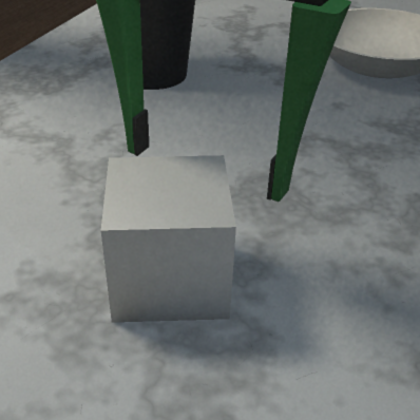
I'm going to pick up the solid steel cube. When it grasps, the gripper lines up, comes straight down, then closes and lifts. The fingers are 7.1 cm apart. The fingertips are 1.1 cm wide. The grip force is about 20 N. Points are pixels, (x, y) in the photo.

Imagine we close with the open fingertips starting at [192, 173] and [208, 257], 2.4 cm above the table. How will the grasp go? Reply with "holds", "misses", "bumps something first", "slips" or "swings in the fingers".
bumps something first
